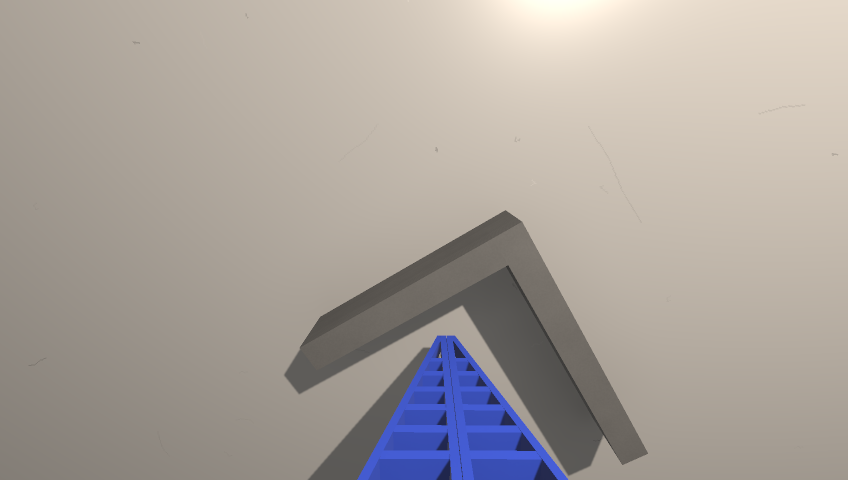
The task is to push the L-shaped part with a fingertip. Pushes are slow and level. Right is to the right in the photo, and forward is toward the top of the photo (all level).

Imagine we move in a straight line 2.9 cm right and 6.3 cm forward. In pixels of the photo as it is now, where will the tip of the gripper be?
[506, 225]

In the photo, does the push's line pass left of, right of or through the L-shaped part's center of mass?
Left of it

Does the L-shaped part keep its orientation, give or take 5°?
No
